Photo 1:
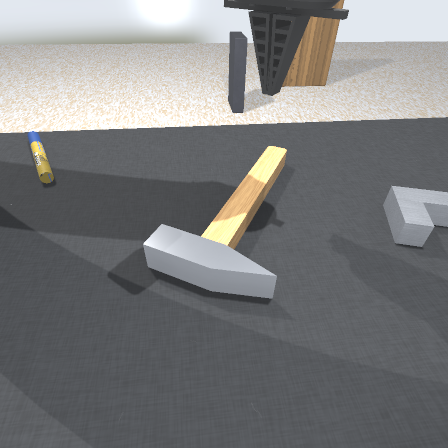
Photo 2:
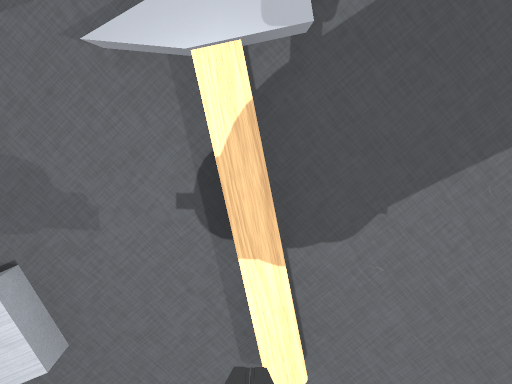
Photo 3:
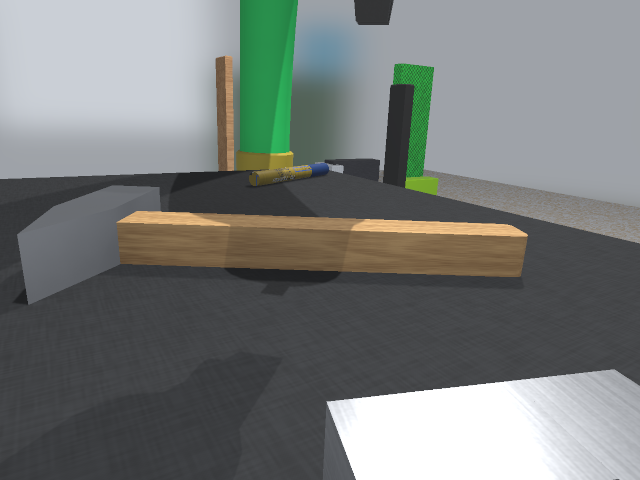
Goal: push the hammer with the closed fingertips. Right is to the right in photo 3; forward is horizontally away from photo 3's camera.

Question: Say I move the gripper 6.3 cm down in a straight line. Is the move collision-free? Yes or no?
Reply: Yes
